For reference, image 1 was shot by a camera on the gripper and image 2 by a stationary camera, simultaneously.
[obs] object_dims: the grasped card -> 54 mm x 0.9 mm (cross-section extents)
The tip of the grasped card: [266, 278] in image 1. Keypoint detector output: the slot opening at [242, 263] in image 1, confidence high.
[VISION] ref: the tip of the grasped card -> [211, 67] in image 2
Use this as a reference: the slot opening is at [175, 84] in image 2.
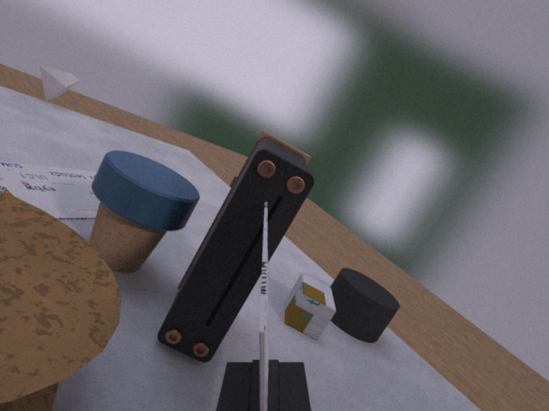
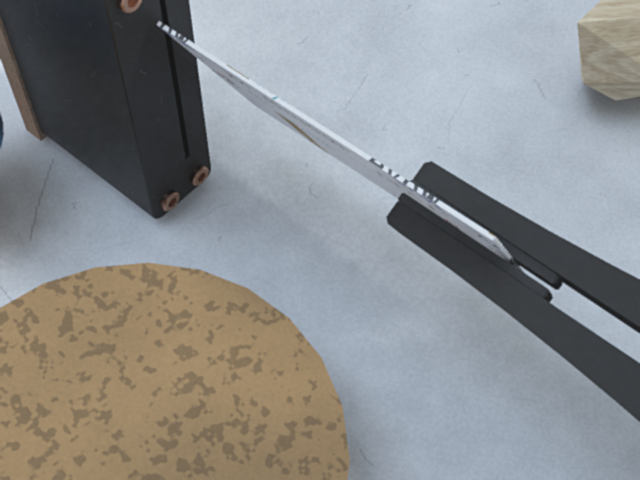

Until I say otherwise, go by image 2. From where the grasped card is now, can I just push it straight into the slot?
Not yet. Turn the grasped card 29° clockwise, as seen from its back end. Move the grasped card 8.0 mm down in the image and 4.9 mm towards the camera. Then guide it straight in.
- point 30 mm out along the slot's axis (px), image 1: [235, 302]
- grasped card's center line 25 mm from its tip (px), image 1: [265, 311]
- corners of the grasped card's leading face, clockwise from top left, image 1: [264, 205], [267, 205], [268, 345], [265, 345]
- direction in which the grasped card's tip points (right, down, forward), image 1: [-0.01, -0.22, 0.98]
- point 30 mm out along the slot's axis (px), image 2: [271, 150]
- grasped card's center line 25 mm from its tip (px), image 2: [290, 118]
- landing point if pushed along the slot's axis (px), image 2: [204, 62]
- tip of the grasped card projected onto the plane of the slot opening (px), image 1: [266, 275]

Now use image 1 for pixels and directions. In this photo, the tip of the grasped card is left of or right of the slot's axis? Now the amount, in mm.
8.7 mm right

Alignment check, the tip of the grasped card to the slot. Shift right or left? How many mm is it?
8.7 mm left
